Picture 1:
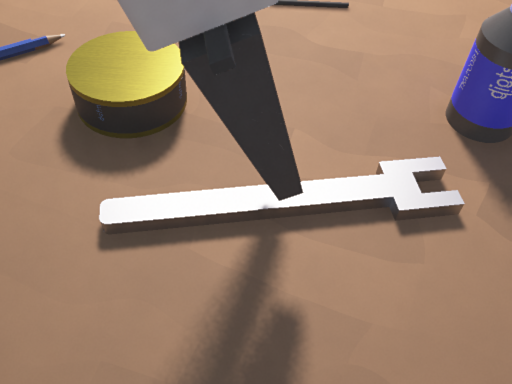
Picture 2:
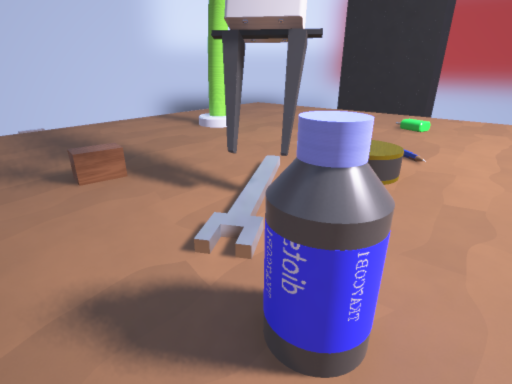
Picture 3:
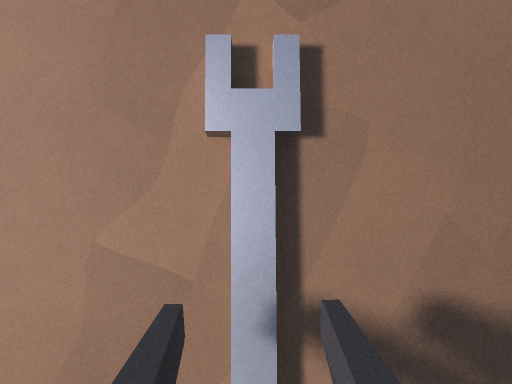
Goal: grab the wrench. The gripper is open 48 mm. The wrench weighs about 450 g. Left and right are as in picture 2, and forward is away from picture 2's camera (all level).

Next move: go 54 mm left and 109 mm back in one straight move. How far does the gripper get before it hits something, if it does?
All the way
